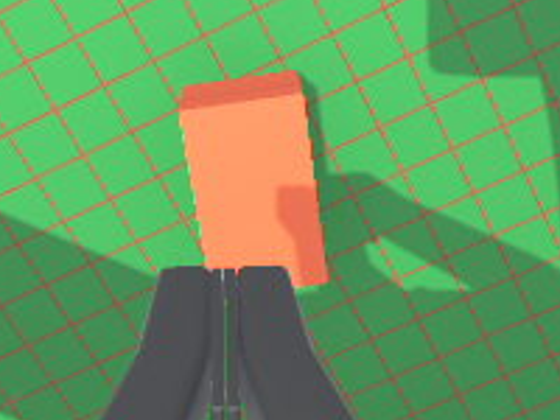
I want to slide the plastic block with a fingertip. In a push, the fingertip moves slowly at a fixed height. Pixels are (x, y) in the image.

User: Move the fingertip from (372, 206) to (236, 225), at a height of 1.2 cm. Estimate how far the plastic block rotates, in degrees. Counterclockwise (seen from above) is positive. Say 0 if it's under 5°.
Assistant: -48
